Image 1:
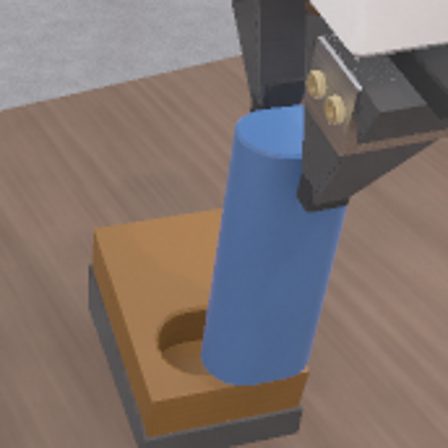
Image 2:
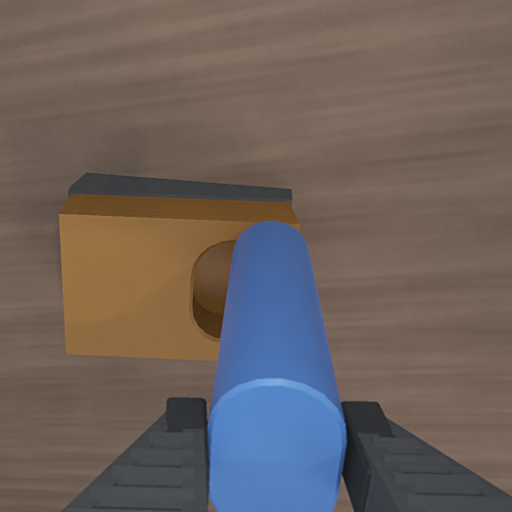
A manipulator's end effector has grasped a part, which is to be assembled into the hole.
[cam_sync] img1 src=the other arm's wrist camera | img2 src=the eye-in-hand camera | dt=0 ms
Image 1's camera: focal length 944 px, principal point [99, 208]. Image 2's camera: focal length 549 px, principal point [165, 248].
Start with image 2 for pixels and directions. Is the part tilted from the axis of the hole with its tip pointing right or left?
right
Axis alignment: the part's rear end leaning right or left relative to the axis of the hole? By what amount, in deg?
left, 6.6°
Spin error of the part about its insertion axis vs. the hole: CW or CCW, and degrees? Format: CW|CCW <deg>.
CCW 1.8
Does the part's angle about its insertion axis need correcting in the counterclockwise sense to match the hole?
No.
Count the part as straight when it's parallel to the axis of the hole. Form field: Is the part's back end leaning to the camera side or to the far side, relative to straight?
The back end leans 4.3° to the camera side.
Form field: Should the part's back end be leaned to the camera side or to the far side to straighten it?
The back end should be leaned 4.3° to the far side.
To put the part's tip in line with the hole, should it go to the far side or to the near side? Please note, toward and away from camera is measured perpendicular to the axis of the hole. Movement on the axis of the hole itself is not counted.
far side
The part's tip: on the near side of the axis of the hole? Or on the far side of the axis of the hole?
near side
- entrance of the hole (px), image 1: [213, 337]
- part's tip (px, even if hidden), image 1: [254, 356]
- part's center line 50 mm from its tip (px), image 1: [281, 221]
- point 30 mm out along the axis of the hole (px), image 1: [227, 271]
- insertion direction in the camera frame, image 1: [-0.04, 0.70, 0.71]
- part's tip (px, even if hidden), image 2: [269, 272]
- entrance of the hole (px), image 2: [231, 294]
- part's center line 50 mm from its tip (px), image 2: [271, 367]
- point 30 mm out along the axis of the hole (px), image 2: [239, 351]
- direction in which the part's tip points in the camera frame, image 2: [0.17, -0.35, 0.92]
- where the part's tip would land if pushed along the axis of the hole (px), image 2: [268, 269]
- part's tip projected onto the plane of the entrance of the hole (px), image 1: [253, 359]
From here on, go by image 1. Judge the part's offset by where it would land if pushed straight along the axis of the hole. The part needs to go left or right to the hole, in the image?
Left
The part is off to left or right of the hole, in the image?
Right
